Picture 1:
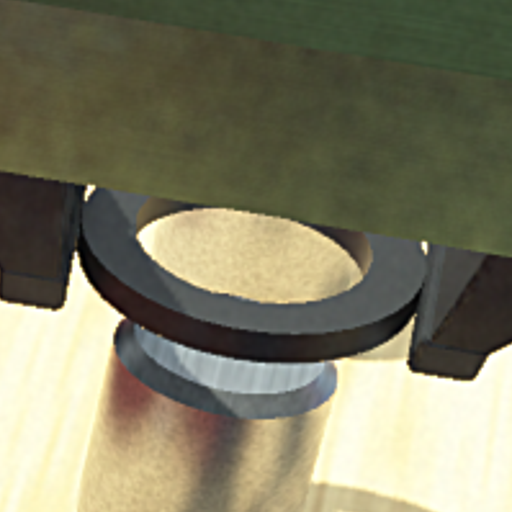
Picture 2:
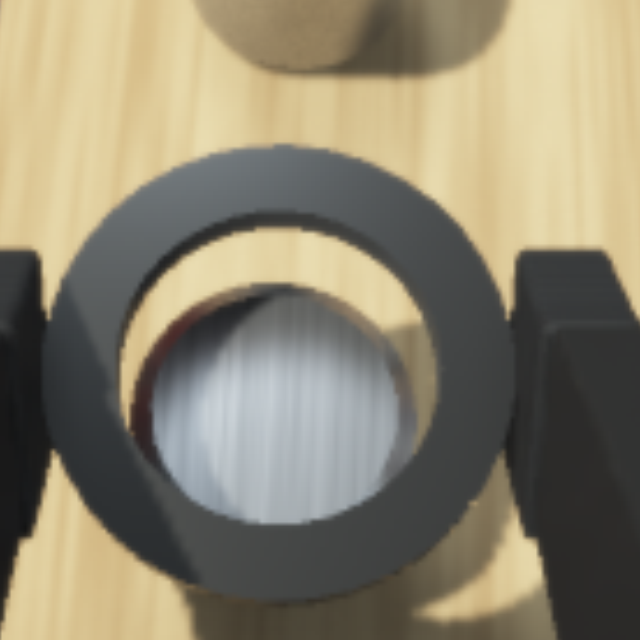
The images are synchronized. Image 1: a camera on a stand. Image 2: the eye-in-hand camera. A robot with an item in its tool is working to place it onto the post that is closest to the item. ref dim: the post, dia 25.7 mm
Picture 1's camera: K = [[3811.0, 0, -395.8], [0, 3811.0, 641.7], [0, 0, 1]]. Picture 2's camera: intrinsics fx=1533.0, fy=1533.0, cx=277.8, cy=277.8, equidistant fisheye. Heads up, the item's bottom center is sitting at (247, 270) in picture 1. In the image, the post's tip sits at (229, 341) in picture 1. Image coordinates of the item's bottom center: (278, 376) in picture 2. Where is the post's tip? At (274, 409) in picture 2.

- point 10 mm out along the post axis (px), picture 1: (248, 265)
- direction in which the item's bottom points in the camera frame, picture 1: [-0.07, 0.79, 0.61]
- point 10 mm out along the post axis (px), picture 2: (279, 374)
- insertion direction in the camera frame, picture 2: [-0.04, 0.37, 0.93]
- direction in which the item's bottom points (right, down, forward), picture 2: [0.00, 0.33, 0.94]
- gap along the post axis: 9.4 mm
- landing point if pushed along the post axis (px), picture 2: (274, 409)
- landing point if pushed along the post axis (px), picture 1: (229, 341)
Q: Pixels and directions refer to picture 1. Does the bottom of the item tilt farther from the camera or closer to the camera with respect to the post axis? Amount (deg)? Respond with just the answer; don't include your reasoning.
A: 2 degrees farther
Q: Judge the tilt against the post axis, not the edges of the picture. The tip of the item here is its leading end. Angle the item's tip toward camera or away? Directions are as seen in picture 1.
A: toward
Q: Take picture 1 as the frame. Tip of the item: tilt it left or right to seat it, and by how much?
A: Left by 2°
